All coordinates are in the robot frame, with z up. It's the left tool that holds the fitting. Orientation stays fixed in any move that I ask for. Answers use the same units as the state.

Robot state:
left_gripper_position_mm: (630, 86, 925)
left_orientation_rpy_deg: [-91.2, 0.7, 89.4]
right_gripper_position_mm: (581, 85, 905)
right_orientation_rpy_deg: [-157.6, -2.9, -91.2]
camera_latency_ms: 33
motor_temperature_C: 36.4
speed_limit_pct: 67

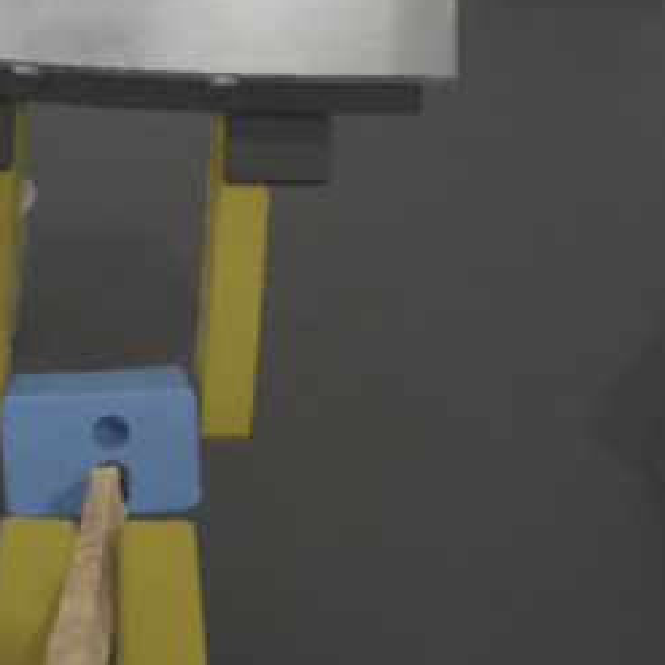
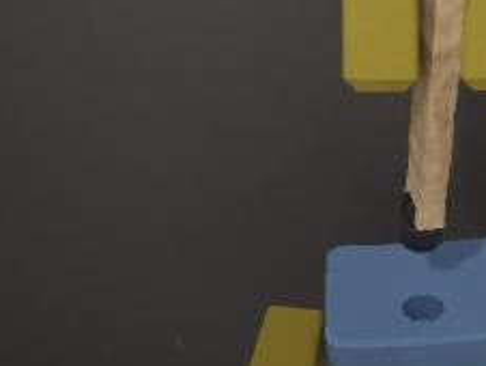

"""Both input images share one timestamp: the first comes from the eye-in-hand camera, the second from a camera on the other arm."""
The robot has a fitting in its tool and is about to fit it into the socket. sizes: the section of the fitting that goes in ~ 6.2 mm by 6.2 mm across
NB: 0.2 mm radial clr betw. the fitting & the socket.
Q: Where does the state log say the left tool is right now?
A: (630, 86, 925)

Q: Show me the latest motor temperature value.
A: 36.4 C
